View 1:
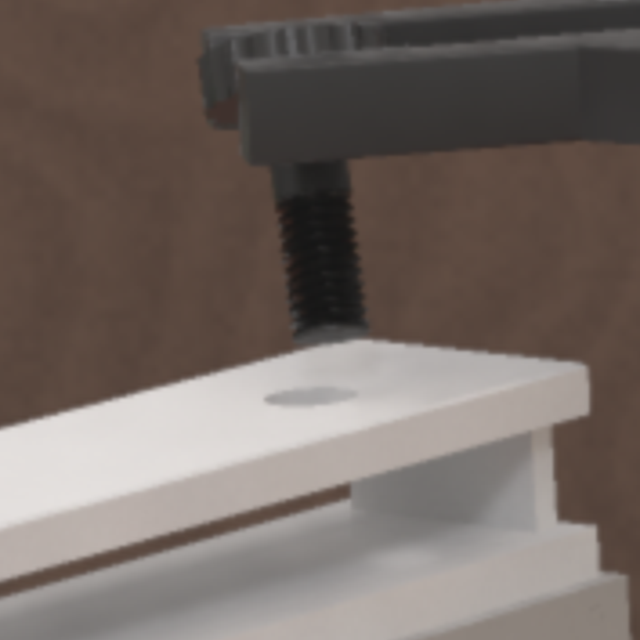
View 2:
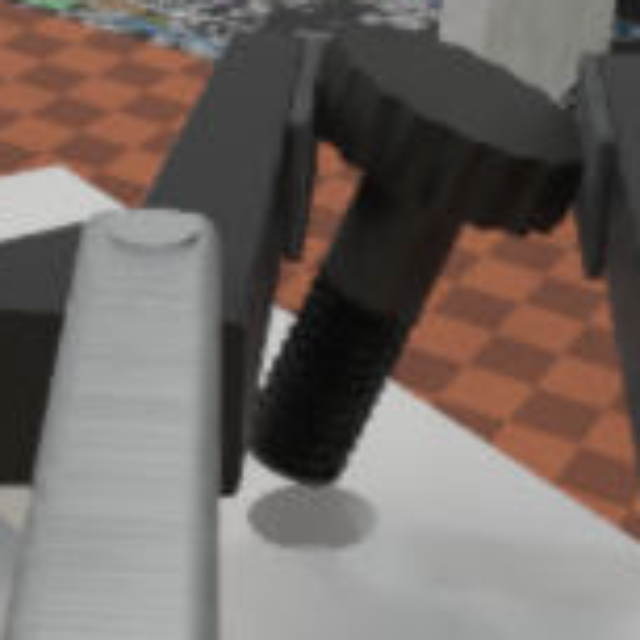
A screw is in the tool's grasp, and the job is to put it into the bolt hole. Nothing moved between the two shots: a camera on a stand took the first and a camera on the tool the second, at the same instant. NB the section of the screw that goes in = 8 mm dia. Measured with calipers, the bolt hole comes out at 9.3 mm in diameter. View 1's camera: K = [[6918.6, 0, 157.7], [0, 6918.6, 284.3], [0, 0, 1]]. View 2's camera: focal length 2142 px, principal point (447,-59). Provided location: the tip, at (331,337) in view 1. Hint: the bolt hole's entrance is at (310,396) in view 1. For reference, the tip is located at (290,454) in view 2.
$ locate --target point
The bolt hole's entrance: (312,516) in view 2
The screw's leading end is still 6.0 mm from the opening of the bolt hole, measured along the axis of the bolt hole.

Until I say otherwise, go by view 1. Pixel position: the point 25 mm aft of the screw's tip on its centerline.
(299,89)

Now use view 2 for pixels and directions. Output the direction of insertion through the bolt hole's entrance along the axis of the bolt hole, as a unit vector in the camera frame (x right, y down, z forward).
[-0.06, 0.96, 0.26]

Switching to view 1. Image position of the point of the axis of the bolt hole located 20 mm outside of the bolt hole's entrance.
(297,195)

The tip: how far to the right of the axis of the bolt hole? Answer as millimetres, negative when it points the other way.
2.4

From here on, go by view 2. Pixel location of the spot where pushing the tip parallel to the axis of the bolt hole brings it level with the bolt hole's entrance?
(286,531)

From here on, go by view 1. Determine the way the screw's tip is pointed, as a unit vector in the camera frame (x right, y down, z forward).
[0.12, 0.97, -0.19]

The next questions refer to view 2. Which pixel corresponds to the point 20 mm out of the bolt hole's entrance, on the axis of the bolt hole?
(325,255)

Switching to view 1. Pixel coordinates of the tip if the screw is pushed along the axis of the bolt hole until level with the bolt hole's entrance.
(335,398)

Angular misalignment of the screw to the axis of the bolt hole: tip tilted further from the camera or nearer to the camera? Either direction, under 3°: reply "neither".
nearer

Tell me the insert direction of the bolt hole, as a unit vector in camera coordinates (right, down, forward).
[0.07, 0.98, 0.17]

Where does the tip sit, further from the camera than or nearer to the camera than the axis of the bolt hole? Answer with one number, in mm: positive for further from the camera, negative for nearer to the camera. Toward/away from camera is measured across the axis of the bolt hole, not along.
-1.4

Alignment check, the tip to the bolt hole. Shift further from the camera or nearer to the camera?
further

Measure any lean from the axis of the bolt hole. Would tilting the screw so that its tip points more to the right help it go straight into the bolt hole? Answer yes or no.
no

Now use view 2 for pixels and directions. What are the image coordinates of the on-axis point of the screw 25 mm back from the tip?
(440,144)

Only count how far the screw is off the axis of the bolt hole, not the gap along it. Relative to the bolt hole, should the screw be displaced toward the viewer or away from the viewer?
Away from the viewer

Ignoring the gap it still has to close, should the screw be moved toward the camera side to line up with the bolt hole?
No

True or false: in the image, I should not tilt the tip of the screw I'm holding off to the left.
True

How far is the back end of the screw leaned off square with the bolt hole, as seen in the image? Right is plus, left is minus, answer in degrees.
21°
